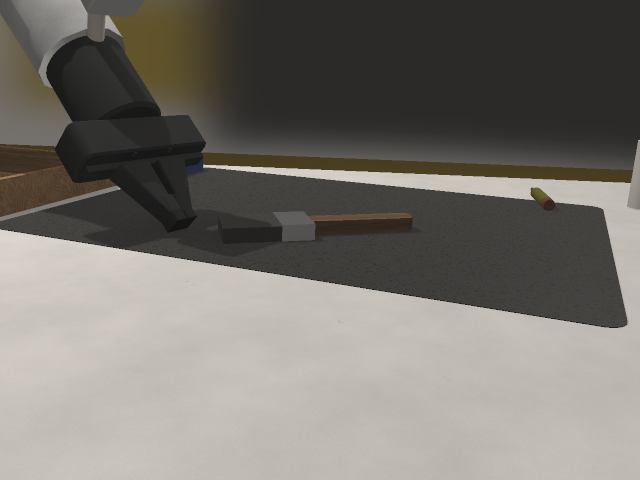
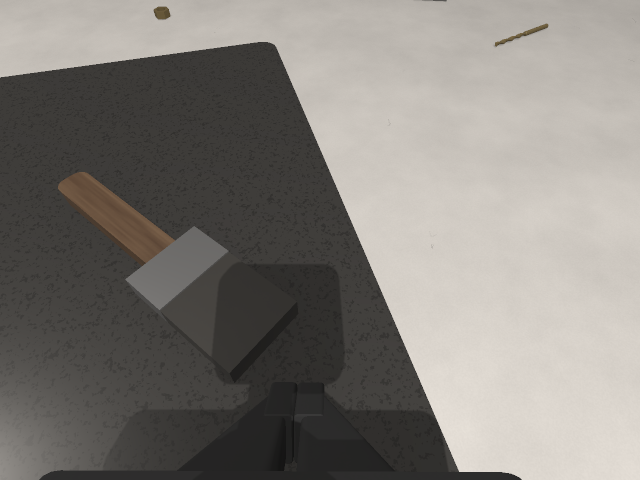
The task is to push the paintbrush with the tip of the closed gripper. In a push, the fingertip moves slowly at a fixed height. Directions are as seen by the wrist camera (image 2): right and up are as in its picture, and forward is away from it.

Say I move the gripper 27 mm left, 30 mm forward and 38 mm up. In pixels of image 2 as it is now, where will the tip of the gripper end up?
[245, 297]

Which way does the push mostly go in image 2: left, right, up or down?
up

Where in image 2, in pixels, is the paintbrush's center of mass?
[171, 263]

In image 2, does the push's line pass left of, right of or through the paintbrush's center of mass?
Right of it

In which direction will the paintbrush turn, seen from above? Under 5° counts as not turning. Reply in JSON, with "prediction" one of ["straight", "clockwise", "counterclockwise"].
{"prediction": "counterclockwise"}

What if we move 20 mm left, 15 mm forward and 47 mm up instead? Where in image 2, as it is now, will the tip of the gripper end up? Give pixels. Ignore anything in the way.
[253, 281]

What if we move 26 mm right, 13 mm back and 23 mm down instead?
[366, 479]

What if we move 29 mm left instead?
[224, 403]

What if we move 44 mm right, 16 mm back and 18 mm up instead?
[418, 371]
